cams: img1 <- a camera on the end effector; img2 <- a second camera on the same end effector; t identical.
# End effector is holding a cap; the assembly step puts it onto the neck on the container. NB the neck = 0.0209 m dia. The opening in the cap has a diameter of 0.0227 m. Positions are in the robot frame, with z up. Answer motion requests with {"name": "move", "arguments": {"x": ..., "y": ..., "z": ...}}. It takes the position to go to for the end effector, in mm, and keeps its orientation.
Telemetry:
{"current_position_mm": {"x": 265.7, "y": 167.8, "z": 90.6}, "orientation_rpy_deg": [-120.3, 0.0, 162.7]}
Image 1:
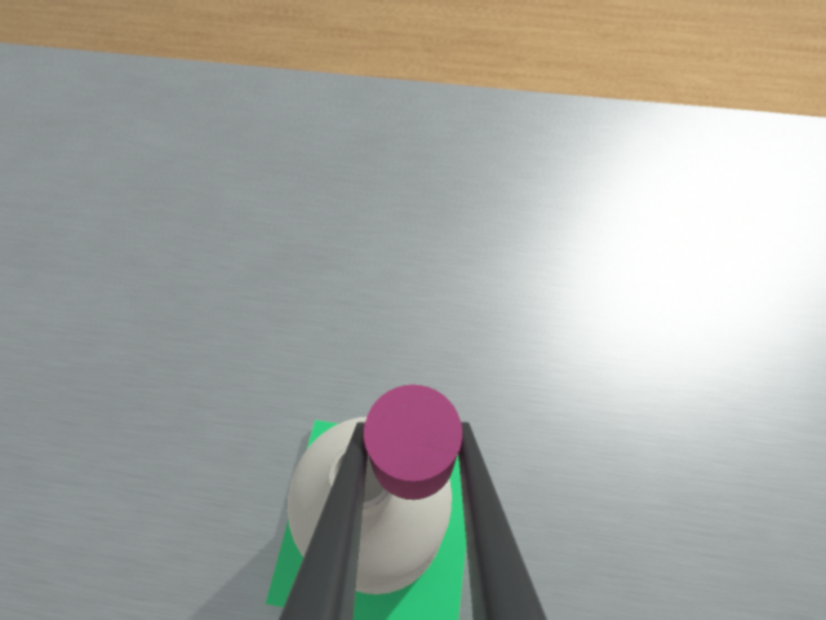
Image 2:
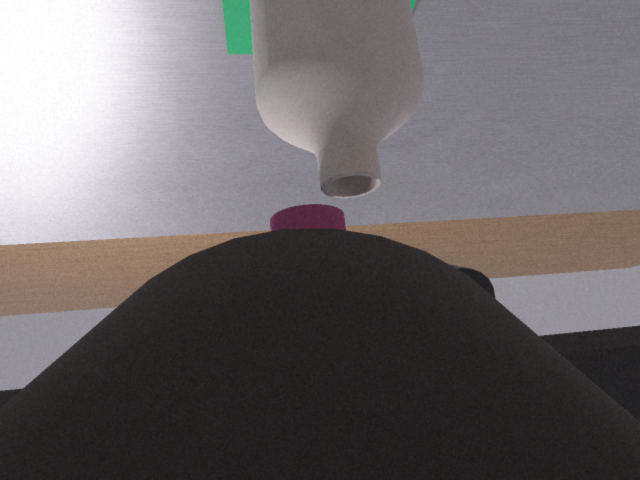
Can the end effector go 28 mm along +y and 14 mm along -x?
{"name": "move", "arguments": {"x": 251.7, "y": 195.8, "z": 90.6}}
